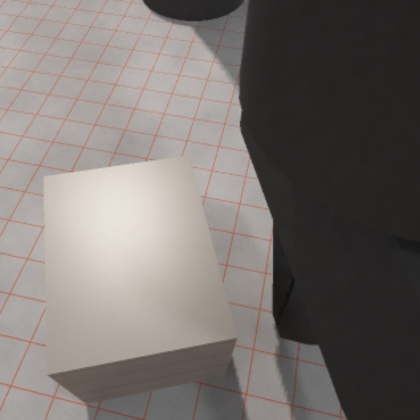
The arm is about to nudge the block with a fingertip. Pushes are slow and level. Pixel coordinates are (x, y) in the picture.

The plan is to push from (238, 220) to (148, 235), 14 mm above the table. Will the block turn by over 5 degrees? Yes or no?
Yes
